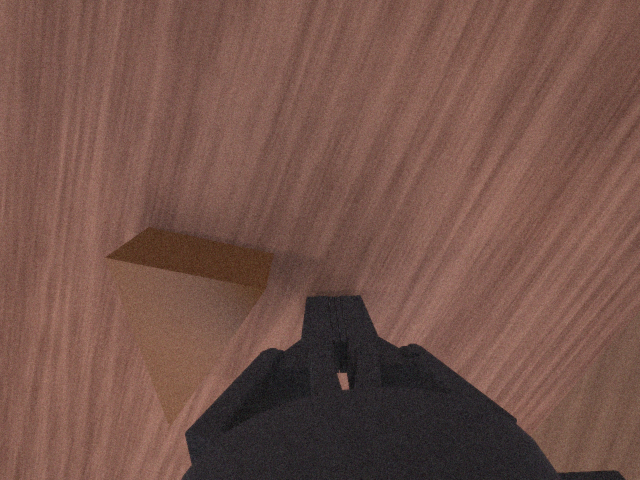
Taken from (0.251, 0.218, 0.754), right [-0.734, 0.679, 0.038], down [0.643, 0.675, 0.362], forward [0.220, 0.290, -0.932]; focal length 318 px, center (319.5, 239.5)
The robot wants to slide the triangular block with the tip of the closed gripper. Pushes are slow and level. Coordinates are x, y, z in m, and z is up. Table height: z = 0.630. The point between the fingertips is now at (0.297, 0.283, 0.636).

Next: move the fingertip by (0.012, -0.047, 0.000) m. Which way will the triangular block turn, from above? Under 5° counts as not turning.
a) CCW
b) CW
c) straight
a
